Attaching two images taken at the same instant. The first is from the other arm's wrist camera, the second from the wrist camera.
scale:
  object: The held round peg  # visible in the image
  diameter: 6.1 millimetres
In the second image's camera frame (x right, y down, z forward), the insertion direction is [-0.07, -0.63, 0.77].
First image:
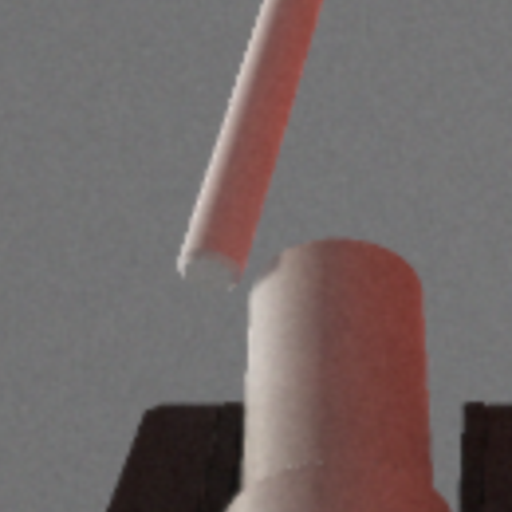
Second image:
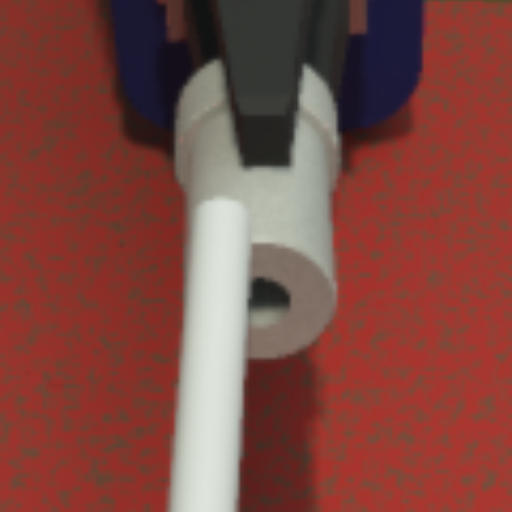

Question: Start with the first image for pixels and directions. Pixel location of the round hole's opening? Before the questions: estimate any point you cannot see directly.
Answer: [337, 294]
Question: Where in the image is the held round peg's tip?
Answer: [208, 275]
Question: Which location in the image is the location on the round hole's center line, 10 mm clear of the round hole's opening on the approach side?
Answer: [336, 218]
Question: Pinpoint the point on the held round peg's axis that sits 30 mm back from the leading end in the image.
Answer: [277, 53]
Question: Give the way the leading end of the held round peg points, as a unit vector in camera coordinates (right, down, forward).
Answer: [-0.11, 0.72, -0.69]
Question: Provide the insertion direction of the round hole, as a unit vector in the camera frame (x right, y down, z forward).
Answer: [0.08, 0.68, -0.73]
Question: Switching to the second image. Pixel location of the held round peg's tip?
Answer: [222, 215]
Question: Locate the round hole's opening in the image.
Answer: [260, 302]
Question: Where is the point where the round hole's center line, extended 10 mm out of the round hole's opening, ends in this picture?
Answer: [261, 363]
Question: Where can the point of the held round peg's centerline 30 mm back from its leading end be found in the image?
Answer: [206, 458]
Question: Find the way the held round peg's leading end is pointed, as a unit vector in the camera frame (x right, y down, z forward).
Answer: [-0.01, -0.77, 0.63]
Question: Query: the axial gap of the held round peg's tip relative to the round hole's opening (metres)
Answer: 0.001 m
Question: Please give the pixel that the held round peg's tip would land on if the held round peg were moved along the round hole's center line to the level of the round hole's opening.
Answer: [222, 211]
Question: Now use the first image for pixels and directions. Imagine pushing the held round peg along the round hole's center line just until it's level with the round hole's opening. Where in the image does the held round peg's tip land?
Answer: [208, 280]
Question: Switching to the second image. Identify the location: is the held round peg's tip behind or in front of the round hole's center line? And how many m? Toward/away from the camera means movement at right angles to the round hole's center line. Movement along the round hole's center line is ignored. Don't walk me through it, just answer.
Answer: in front, 0.011 m
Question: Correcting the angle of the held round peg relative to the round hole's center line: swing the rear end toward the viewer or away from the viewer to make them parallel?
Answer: toward
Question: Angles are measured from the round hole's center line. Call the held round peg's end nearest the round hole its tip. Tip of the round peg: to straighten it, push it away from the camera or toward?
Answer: Away
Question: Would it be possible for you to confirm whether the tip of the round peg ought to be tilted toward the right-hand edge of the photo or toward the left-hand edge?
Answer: It ought to be tilted toward the left-hand edge.
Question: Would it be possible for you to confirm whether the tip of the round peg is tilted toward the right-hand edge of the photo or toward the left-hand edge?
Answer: It is tilted toward the right-hand edge.
